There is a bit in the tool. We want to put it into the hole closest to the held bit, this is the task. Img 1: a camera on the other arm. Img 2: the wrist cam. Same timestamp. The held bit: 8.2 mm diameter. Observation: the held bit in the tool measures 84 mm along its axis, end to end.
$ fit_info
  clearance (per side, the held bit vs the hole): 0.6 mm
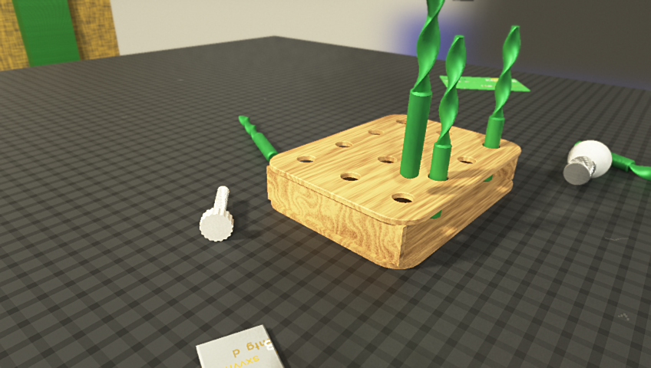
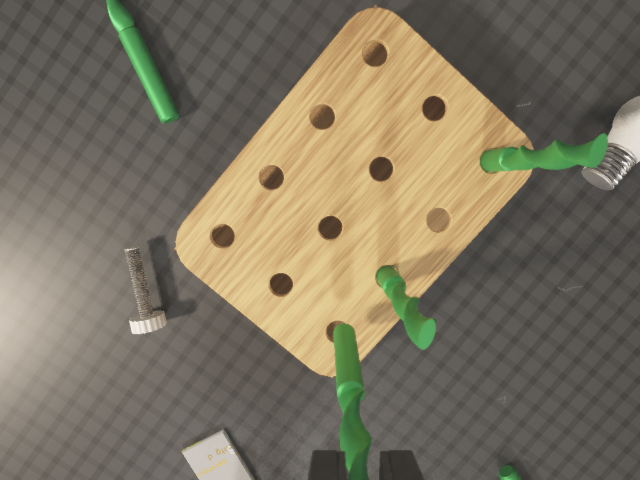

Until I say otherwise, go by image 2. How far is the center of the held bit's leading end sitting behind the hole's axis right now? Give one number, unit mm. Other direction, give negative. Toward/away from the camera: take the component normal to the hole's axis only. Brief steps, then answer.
Image 2: leading end at (344, 332), hole at (338, 331)
Image 1: leading end at (408, 174), hole at (403, 197)
Let g be the gap along the axis, d the offset away from image 2's camera, and s the offset to the right in image 2
s ≈ 2.3 mm
In image 2 it looks 0.4 mm out along the axis: 0.34 g + 0.94 d - 0.02 s = 0.4
In image 1 it looks 9.9 mm out along the axis: 0.89 g - 0.44 d + 0.14 s = 9.9
Solving: g = 9.3 mm, d = -2.9 mm
=> -2.9
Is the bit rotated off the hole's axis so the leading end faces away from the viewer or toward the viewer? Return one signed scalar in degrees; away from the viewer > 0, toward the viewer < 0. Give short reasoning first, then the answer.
Leading end at (344, 332)
50 mm back along its center line: (354, 423)
If it were straight, that would be at (354, 398)
The difference has a component of 24.9 px away from the viewer
At about 3.56 px/mm, that's 24.9 / 3.56 = 7.0 mm
Its tail end leans asin(7.0 / 50) = 8° that way, so its leading end points toward the viewer
=> -8
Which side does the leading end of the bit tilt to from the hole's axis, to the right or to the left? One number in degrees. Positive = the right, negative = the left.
1
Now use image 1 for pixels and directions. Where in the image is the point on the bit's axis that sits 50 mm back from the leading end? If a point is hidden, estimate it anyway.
(426, 58)
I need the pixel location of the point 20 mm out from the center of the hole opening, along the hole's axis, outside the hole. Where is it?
(408, 153)
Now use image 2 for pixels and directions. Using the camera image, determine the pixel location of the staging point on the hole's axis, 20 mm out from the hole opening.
(340, 351)
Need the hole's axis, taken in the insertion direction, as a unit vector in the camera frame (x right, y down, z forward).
[0.00, -0.14, 0.99]
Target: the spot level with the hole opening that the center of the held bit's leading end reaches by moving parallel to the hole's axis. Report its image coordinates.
(342, 324)
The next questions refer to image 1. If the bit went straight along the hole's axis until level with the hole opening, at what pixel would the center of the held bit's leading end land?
(406, 194)
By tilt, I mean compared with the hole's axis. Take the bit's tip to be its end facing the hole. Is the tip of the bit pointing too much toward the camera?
No
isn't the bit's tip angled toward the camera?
no
